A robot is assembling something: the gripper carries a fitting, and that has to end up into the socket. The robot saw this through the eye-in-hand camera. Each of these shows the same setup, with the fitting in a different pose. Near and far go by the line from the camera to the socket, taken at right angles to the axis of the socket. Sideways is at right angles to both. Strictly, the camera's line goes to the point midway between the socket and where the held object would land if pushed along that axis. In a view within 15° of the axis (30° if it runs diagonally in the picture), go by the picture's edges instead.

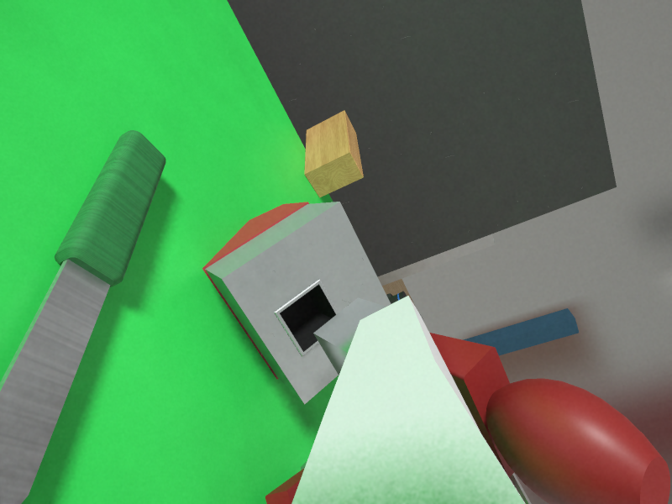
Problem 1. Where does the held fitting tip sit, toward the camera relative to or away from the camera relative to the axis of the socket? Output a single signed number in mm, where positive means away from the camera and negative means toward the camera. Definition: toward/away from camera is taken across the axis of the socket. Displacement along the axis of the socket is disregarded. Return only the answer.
0

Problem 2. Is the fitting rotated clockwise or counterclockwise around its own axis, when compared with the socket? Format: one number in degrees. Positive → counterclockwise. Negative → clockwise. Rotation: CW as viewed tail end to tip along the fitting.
0
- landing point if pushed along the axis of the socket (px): (311, 318)

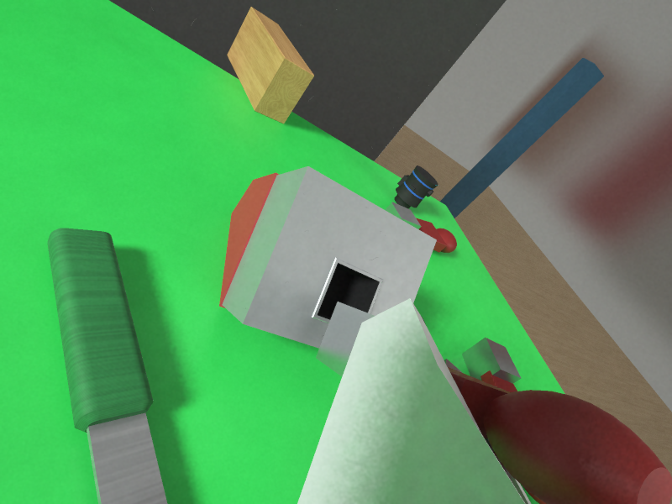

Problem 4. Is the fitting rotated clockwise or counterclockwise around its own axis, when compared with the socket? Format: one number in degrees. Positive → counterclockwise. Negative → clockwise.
0
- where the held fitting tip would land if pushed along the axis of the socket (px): (335, 330)
